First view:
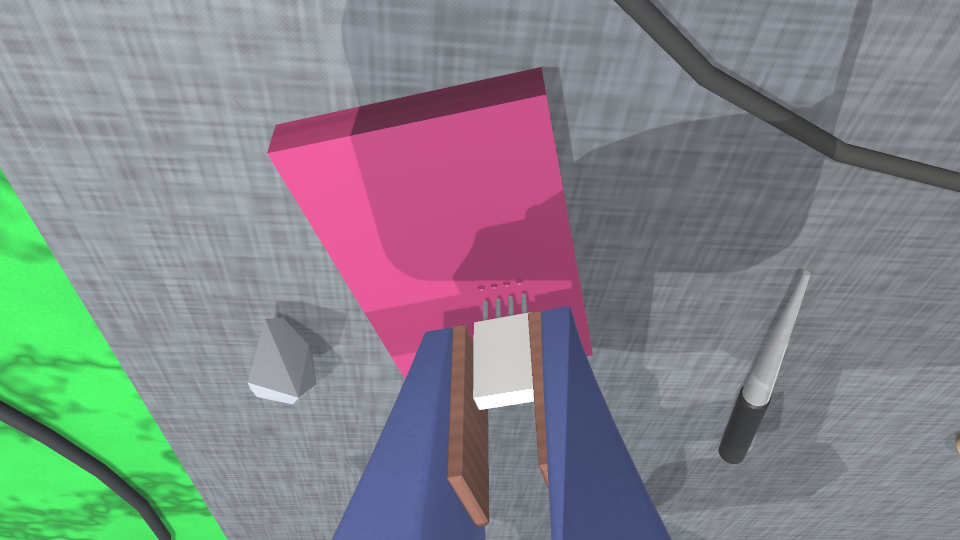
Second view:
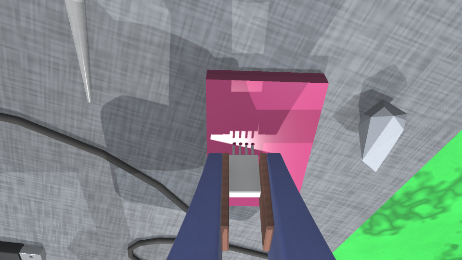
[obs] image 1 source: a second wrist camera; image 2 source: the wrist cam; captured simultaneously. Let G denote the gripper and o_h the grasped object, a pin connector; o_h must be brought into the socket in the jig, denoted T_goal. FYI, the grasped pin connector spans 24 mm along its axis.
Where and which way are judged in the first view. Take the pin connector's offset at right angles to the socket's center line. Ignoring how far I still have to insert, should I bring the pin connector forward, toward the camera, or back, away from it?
I should bring it forward.
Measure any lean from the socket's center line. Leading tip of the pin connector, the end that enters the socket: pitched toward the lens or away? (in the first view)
Away
